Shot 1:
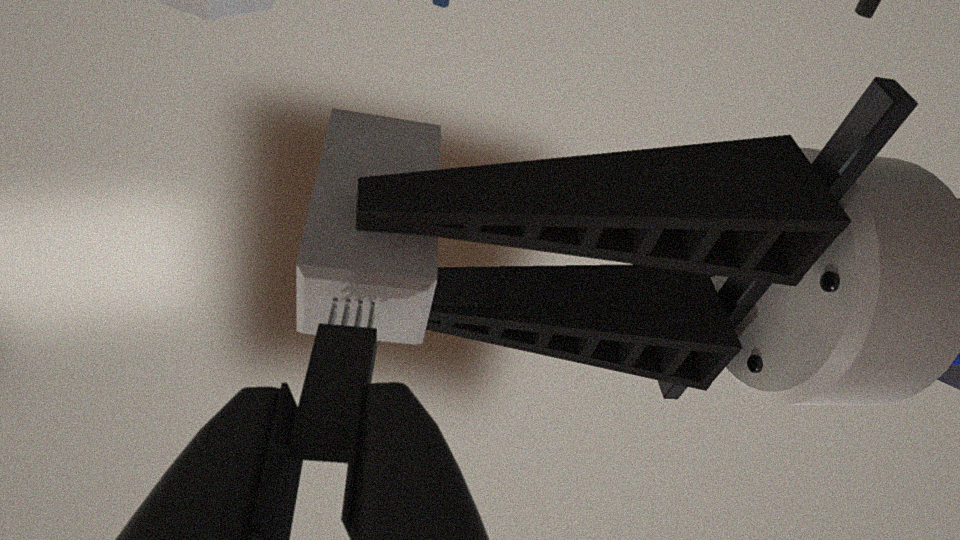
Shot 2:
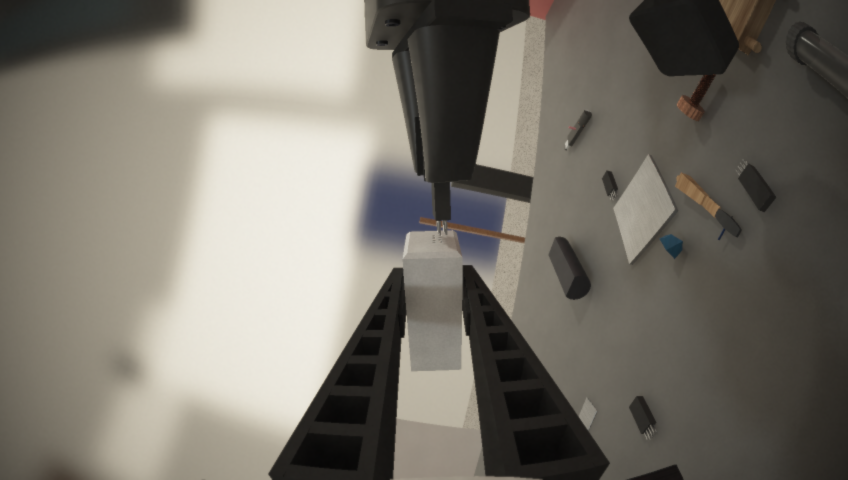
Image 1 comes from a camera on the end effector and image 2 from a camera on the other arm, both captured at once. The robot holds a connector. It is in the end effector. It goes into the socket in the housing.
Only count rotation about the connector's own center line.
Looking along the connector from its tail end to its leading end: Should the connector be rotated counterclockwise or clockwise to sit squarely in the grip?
Counterclockwise
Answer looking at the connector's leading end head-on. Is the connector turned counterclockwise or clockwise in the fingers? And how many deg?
Counterclockwise, 7°
